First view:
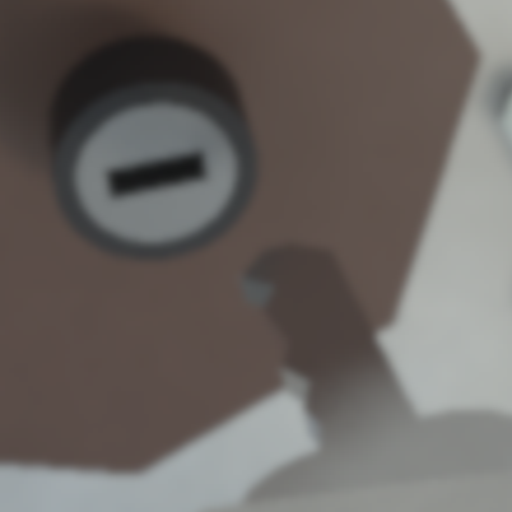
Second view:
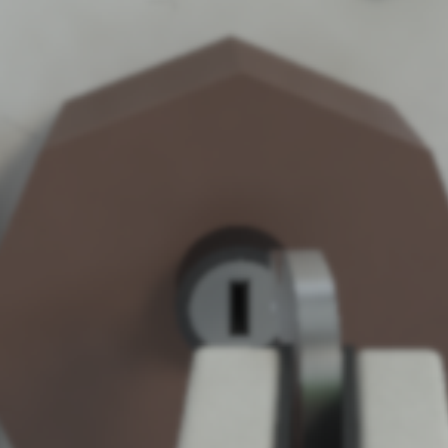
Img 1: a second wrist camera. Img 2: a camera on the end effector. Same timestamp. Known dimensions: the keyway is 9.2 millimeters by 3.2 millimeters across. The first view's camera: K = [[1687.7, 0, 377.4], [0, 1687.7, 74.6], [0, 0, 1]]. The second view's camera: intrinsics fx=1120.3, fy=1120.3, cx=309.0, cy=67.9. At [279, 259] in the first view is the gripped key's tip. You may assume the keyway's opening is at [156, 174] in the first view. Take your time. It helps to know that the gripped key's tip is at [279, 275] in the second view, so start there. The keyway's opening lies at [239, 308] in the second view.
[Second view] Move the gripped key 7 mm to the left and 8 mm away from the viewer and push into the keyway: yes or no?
No. Swing the gripped key's back end 5.3° away from the viewer, pivoting on its tip. Then make that move, and push it straight in.
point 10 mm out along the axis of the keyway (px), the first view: [167, 232]
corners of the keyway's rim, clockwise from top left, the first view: [104, 169], [202, 149], [208, 178], [110, 199]
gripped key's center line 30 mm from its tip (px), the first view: [376, 467]
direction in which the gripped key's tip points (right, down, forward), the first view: [-0.29, -0.42, 0.86]
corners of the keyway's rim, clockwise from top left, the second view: [228, 278], [250, 278], [249, 336], [227, 337]
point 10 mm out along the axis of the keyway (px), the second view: [242, 336]
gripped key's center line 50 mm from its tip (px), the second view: [318, 420]
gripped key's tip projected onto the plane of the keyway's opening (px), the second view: [273, 249]
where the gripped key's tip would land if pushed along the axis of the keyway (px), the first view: [261, 198]
